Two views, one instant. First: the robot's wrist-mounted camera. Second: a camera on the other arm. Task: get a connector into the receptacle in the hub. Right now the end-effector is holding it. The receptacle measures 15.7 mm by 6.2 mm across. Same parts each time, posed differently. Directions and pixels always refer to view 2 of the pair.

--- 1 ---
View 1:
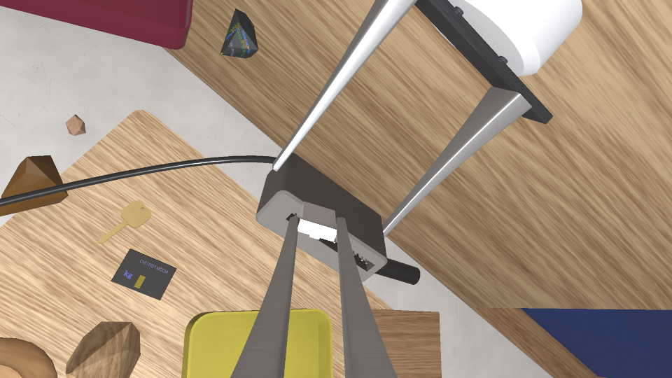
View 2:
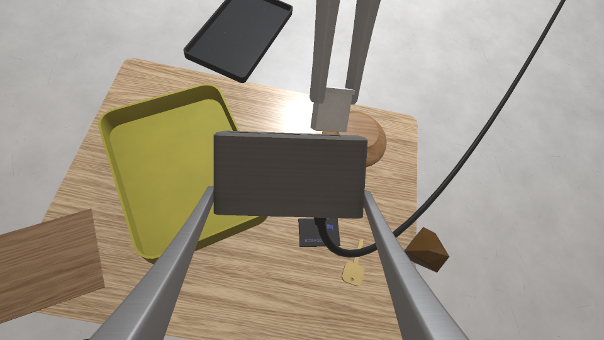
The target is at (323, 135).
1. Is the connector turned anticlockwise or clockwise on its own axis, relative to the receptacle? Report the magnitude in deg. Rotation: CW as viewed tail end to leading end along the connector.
21 degrees anticlockwise

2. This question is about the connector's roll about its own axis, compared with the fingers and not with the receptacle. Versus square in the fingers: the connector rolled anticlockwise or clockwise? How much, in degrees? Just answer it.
18 degrees clockwise

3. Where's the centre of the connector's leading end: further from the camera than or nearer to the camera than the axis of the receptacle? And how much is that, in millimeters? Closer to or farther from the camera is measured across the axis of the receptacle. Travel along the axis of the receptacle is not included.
13 mm nearer

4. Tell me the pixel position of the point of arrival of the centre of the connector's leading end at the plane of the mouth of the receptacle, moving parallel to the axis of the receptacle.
(328, 136)

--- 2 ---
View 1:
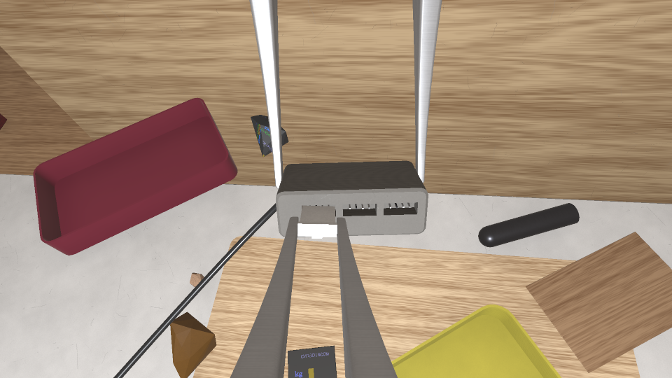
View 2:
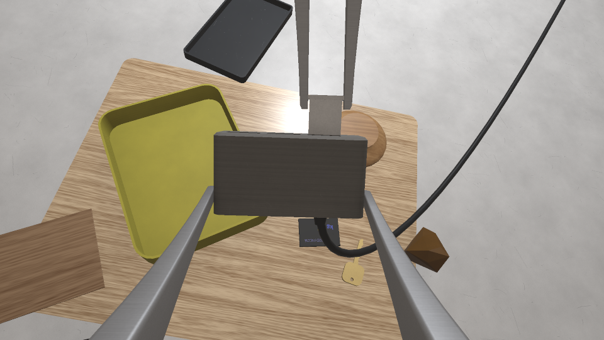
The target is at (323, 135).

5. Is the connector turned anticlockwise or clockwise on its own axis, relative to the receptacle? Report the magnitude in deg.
4 degrees clockwise

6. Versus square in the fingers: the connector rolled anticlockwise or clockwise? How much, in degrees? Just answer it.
0 degrees

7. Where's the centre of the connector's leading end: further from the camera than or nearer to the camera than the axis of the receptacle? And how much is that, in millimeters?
0 mm

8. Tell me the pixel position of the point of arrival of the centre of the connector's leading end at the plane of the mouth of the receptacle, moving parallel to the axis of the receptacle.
(324, 135)

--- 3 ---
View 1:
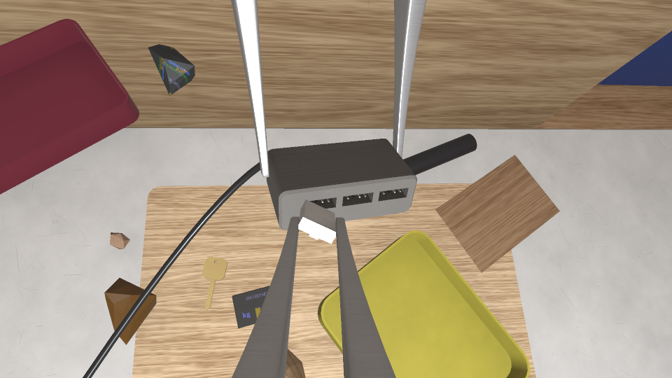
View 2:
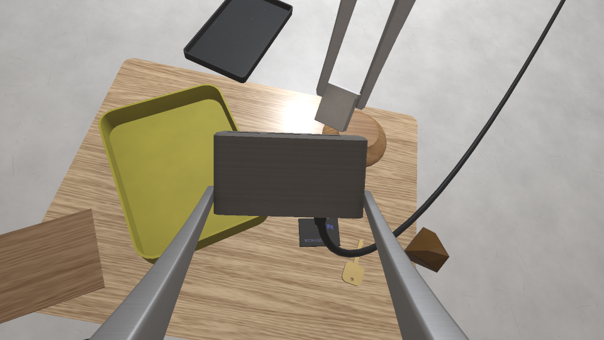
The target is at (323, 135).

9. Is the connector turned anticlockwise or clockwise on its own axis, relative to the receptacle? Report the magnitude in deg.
27 degrees clockwise

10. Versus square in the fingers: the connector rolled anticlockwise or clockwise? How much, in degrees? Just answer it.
27 degrees clockwise

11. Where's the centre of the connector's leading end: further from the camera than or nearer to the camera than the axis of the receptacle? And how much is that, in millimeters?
0 mm

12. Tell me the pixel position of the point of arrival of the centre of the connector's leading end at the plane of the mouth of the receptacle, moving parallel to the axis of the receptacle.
(329, 135)

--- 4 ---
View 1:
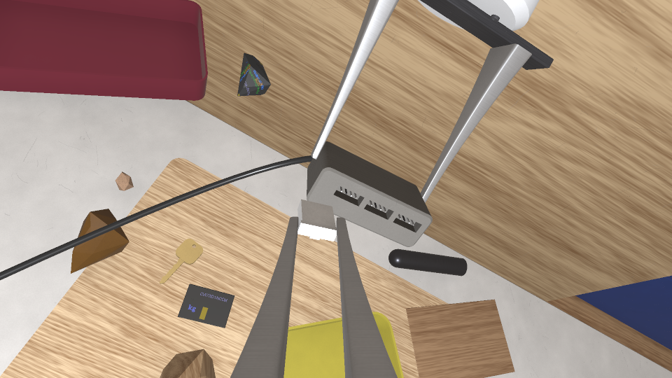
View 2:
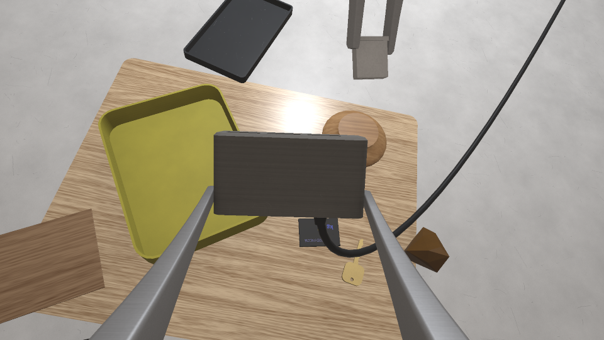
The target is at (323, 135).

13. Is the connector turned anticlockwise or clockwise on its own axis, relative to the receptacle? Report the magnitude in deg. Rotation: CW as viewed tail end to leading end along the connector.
10 degrees anticlockwise

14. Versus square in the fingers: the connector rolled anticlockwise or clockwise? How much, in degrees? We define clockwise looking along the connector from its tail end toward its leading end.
17 degrees clockwise

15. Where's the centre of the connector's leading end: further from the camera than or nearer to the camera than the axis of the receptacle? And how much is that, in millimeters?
3 mm further

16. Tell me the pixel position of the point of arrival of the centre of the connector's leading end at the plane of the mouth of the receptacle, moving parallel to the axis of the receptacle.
(366, 136)
